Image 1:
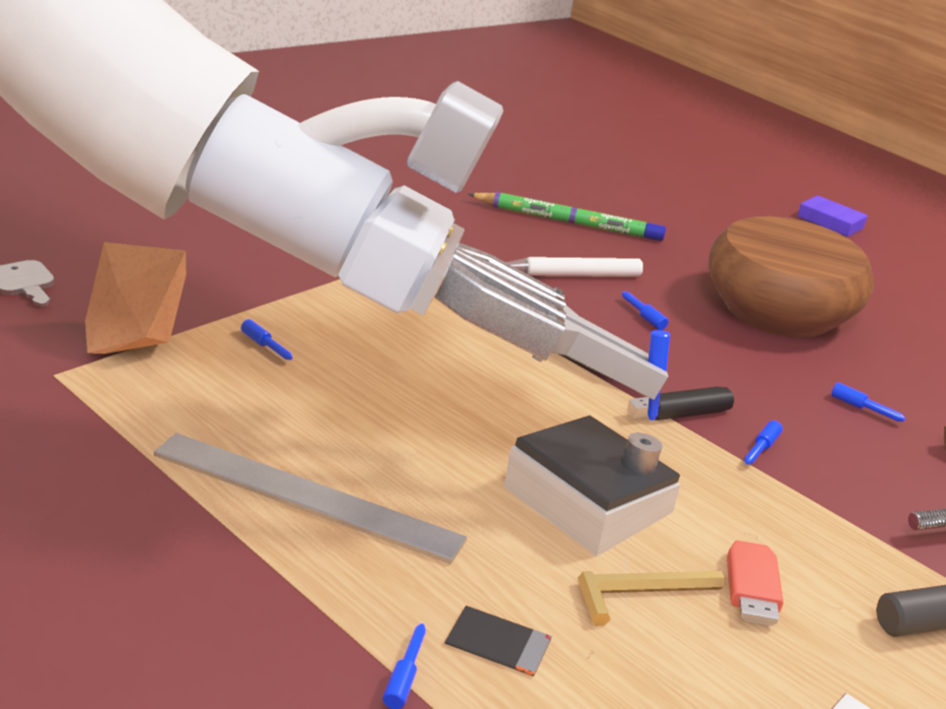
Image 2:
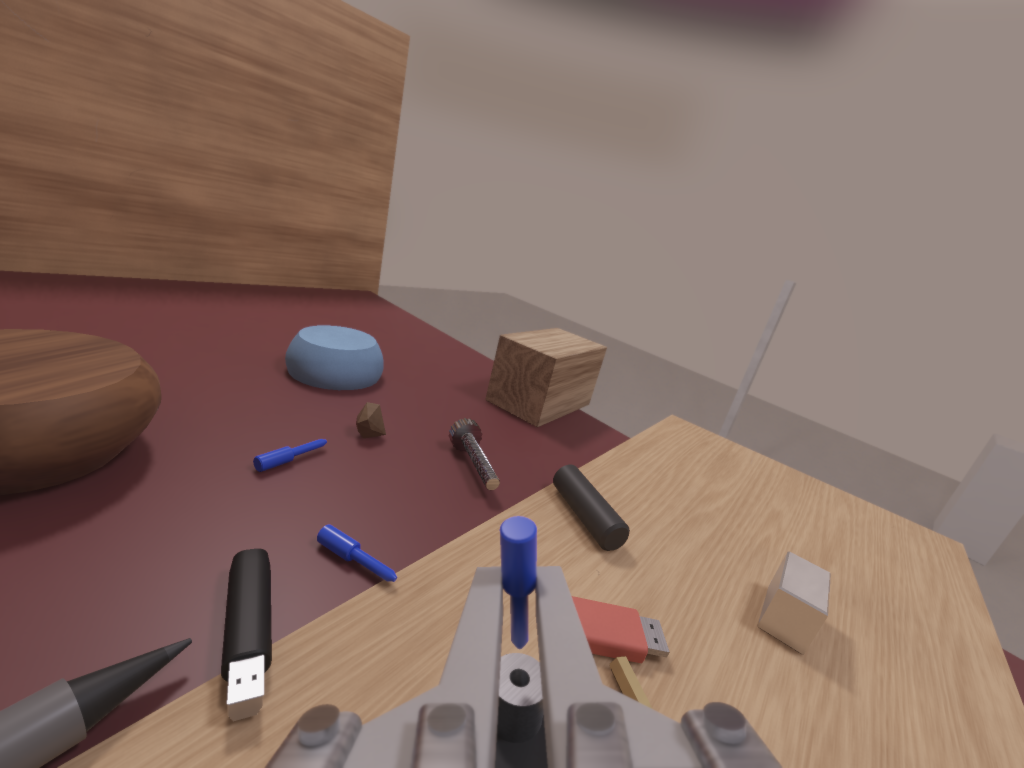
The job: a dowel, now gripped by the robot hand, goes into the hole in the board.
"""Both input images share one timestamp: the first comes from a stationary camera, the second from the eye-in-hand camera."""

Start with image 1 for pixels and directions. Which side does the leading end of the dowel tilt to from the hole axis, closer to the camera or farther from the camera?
Closer
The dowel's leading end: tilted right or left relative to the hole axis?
Right
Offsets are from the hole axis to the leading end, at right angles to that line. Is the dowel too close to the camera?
No.
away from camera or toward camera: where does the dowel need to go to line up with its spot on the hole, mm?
toward camera, 1.3 mm
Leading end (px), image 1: (651, 419)
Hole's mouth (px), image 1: (645, 441)
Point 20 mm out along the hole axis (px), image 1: (658, 400)
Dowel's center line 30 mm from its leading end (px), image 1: (658, 350)
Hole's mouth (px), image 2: (519, 677)
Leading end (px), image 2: (519, 645)
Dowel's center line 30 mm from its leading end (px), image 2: (518, 553)
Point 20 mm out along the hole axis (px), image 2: (530, 611)
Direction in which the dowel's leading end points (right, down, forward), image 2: [0.02, 0.90, 0.43]
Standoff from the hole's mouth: 10.0 mm
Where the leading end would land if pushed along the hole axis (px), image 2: (514, 677)
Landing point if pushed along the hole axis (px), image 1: (645, 440)
